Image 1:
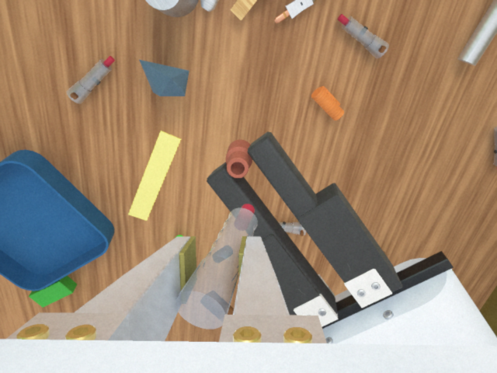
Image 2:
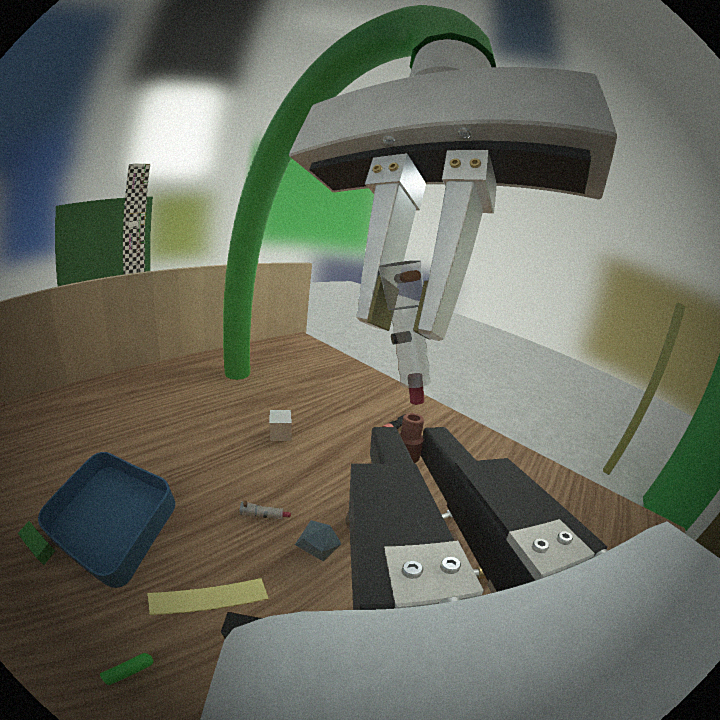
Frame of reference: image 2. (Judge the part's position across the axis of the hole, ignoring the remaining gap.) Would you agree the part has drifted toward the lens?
Yes

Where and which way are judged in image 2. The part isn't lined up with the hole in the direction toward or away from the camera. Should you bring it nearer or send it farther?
Farther

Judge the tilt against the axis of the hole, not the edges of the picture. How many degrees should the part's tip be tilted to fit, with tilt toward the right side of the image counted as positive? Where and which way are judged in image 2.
-14°

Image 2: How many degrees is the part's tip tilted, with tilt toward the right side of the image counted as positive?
14°
